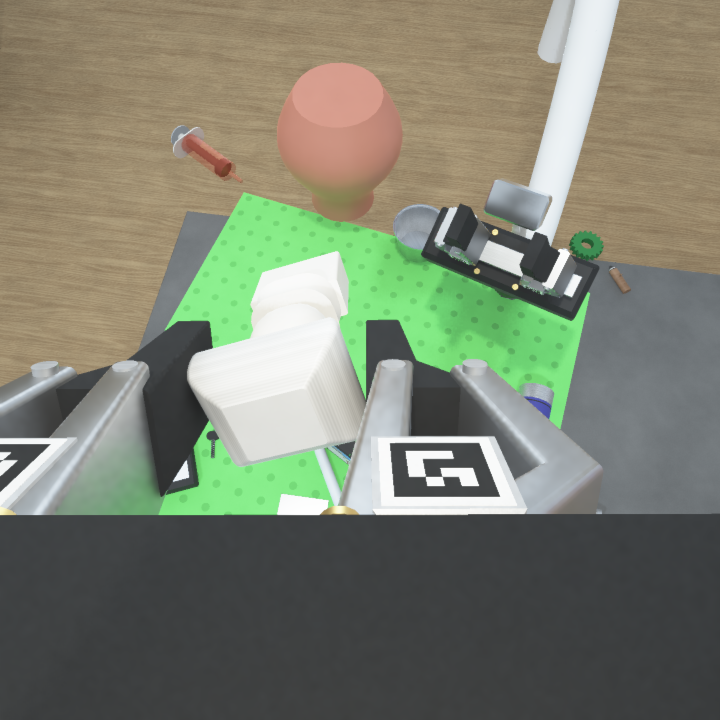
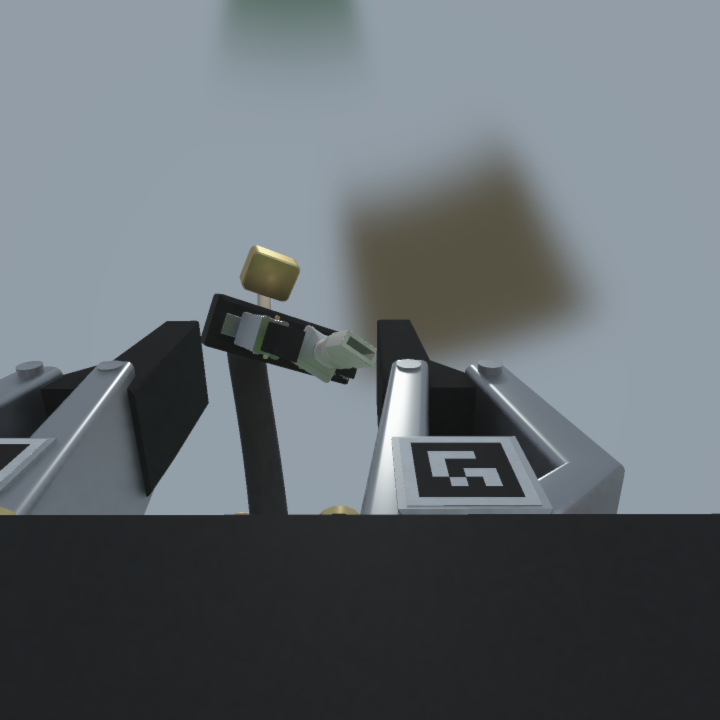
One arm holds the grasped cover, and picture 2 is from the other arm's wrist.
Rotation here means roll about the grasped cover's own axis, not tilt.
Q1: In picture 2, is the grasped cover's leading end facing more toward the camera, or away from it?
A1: toward

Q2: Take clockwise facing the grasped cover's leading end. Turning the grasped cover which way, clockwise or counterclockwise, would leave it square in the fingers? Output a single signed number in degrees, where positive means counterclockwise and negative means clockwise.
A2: +16
